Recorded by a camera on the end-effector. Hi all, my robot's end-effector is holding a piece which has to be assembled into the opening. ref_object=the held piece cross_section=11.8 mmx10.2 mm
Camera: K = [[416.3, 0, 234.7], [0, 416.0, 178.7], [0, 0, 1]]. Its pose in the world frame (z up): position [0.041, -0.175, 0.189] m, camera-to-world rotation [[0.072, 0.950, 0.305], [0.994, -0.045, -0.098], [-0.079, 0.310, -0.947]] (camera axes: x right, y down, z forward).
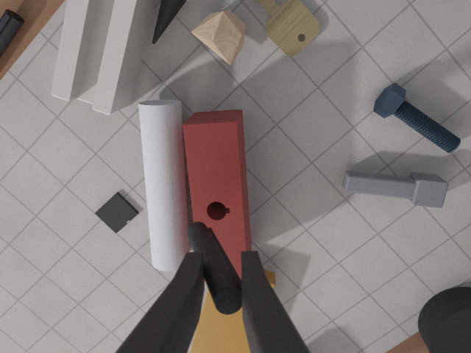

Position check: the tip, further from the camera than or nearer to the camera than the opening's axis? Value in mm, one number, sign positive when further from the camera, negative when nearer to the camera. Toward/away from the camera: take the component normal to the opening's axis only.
5.5
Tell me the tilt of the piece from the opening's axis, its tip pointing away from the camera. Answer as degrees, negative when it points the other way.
11
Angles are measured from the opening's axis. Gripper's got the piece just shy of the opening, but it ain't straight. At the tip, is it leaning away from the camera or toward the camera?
Away
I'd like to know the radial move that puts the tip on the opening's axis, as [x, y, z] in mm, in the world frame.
[-2.9, 7.4, 0.0]
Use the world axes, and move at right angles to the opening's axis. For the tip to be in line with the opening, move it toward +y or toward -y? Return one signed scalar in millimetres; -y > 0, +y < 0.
-7.4
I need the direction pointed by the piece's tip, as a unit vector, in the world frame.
[0.07, -0.32, -0.94]
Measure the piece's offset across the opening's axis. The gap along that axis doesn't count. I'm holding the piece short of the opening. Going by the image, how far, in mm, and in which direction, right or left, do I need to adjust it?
5.6 mm, right
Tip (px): (197, 231)
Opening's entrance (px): (216, 211)
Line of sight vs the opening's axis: 24 degrees
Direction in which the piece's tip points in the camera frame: [-0.24, -0.22, 0.95]
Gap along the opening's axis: 18.4 mm
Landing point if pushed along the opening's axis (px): (203, 216)
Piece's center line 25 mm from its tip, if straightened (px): (187, 256)
